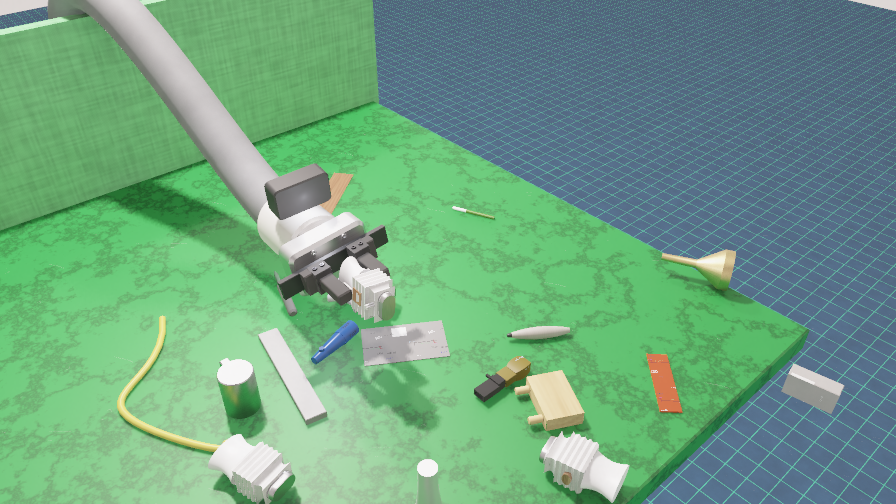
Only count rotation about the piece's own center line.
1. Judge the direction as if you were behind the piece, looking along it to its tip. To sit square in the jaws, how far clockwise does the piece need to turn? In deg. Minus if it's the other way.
+16

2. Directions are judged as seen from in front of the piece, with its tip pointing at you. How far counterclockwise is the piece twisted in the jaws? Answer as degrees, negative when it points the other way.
-16

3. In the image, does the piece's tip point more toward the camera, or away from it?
Toward

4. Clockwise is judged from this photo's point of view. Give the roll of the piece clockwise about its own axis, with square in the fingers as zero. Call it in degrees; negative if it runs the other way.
+16
